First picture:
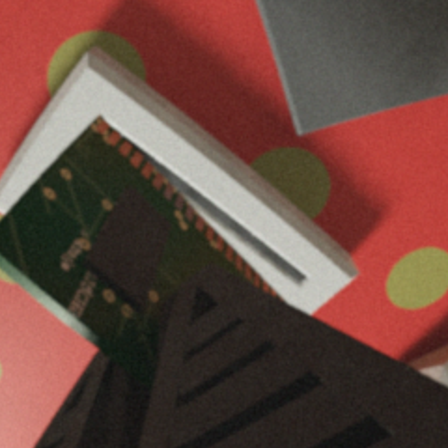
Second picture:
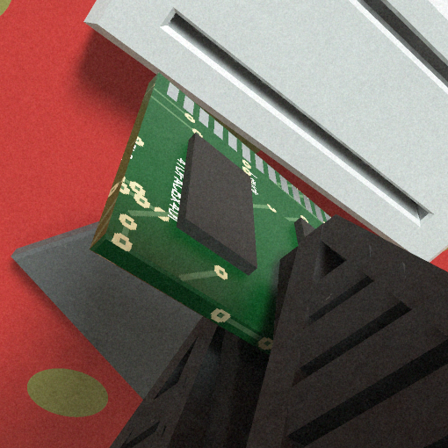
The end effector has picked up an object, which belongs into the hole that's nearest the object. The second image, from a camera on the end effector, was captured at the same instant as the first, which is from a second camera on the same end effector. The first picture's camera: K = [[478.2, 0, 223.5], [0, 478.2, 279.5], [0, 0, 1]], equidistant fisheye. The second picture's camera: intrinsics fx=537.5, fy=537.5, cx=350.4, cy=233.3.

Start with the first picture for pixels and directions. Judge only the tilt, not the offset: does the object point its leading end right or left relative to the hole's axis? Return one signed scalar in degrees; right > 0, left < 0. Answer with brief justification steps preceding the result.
Leading end at x=218, y=238
10 mm back along its center line: x=211, y=280
If it were straight, that would be at x=221, y=279
The difference has a component of 10.7 px left
At about 8.07 px/mm, that's 10.7 / 8.07 = 1.3 mm
Its back end leans asin(1.3 / 10) = 7° that way, so its leading end points right
Answer: 7
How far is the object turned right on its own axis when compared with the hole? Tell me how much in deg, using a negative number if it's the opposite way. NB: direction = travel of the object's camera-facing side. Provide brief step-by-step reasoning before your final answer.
Across its leading end, its midline runs from x=98, y=119 to x=313, y=334
Matched to the hole, that would run from x=86, y=133 to x=326, y=326
So it's rolled about 7° right
Answer: 7
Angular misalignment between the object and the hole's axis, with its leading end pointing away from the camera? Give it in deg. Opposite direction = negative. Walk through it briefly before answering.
Leading end at x=218, y=238
10 mm back along its center line: x=211, y=280
If it were straight, that would be at x=221, y=279
The difference has a component of 0.7 px away from the camera
At about 6.54 px/mm, that's 0.7 / 6.54 = 0.1 mm
Its back end leans asin(0.1 / 10) = 1° that way, so its leading end points towards the camera
Answer: -1
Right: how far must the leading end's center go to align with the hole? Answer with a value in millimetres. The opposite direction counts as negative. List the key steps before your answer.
Leading end at x=218, y=238, hole at x=211, y=209
Gap along the axis ≈ 15.2 mm
Pushed straight in, it lands at x=214, y=192
Its miss has a component of 4.3 px right
Scale that way ≈ 5.88 px/mm
Offset = 4.3 / 5.88 = 0.7 mm
Answer: -0.7
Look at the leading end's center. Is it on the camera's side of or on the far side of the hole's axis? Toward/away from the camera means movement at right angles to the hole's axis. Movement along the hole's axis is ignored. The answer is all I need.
Camera's side
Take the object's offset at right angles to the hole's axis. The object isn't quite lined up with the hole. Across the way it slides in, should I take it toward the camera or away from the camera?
away
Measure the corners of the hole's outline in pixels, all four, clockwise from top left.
x=102, y=119, x=308, y=278, x=300, y=285, x=94, y=129
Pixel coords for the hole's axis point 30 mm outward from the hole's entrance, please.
x=219, y=324
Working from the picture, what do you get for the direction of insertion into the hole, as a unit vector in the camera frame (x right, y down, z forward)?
[-0.05, -0.58, 0.81]
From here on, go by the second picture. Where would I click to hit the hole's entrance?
x=314, y=132
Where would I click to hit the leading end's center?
x=310, y=206
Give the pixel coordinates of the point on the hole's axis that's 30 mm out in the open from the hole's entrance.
x=313, y=258
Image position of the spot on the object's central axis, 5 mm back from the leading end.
x=315, y=228
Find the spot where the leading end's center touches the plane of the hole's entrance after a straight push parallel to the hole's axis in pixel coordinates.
x=311, y=152
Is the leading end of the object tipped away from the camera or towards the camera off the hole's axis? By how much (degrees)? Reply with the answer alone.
Away, 1°
